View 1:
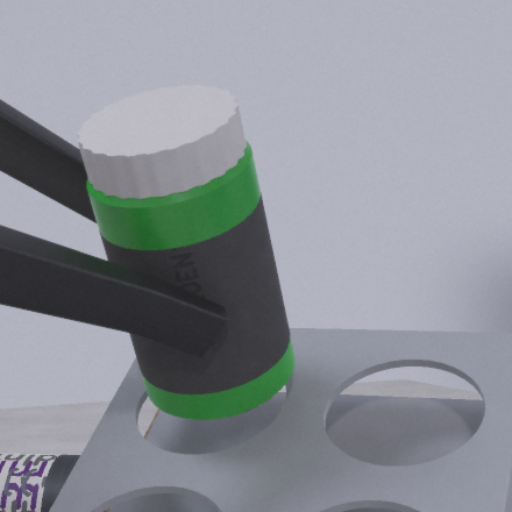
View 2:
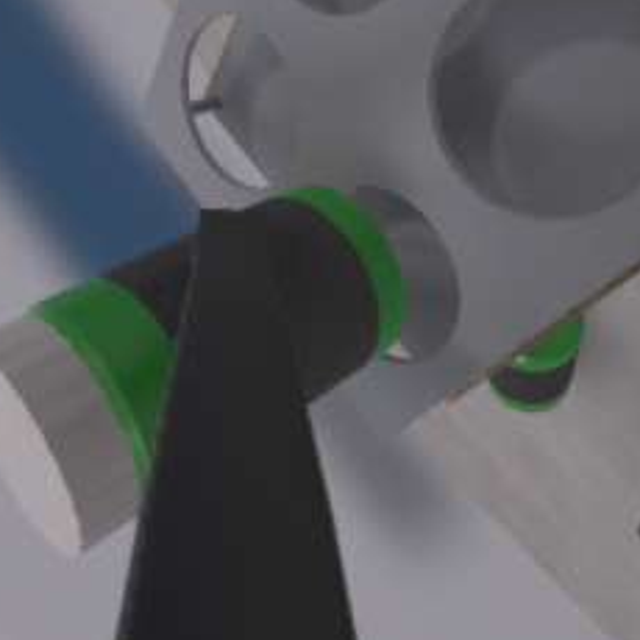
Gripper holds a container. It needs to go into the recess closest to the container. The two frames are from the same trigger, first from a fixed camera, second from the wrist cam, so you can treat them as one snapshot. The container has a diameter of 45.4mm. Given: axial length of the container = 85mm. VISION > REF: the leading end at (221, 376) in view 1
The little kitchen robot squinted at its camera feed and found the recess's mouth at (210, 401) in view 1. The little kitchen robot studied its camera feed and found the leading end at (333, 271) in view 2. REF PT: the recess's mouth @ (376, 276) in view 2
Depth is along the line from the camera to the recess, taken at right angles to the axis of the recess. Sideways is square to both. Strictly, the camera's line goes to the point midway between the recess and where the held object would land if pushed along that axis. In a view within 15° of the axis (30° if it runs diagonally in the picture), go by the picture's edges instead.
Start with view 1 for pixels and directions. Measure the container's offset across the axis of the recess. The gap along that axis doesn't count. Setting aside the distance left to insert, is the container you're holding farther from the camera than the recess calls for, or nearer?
Nearer
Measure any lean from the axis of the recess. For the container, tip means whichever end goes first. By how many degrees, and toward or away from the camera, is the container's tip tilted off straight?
2.4 degrees, toward the camera.
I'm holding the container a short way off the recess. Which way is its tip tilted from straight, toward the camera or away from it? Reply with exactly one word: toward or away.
toward
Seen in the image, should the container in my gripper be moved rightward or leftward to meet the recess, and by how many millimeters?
Leftward, 5 mm
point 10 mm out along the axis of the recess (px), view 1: (203, 376)
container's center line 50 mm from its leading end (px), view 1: (185, 232)
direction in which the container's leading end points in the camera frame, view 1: [0.17, 0.84, 0.52]
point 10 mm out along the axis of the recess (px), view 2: (349, 291)
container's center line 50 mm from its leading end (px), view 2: (169, 364)
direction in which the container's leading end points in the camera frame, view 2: [0.75, -0.39, 0.53]
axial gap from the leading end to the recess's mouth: 11 mm
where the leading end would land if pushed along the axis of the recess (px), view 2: (361, 256)
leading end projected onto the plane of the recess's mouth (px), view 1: (228, 403)
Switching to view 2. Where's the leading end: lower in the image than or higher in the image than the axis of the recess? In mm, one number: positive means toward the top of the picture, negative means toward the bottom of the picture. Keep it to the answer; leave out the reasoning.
6
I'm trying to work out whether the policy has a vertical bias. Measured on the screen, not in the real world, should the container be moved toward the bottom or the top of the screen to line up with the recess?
Bottom
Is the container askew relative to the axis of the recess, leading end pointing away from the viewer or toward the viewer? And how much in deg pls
toward, 1.9°
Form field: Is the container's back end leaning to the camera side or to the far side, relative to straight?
The back end leans 1.9° to the far side.
